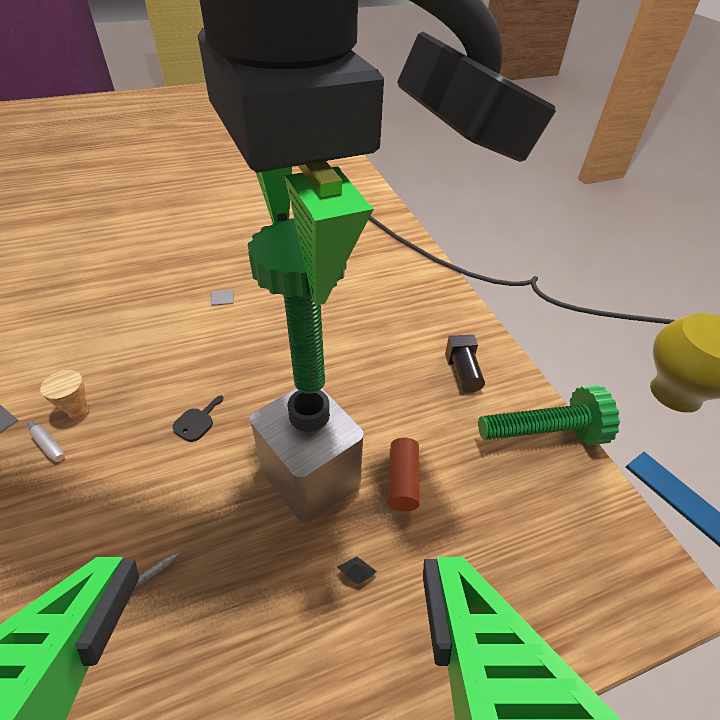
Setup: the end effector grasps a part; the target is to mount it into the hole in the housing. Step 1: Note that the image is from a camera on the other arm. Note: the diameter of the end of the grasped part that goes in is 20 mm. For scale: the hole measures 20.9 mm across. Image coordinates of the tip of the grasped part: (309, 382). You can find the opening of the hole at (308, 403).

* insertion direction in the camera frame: [-0.03, 0.68, 0.73]
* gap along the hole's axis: 2.84 cm
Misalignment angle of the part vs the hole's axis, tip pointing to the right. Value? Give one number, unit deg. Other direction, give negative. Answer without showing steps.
0.7
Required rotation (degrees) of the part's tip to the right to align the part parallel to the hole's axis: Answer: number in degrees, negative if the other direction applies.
-0.7
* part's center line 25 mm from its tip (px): (307, 354)
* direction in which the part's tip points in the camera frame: [-0.01, 0.70, 0.72]
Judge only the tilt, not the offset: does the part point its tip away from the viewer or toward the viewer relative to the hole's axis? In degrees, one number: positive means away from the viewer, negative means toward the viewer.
-1.0
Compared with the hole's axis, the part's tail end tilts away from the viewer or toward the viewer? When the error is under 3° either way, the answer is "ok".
ok
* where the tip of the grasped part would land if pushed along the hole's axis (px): (311, 409)
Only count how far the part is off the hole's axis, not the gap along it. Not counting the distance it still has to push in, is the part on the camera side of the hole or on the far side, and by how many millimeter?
On the camera side, 5.8 mm.
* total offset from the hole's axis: 0.61 cm
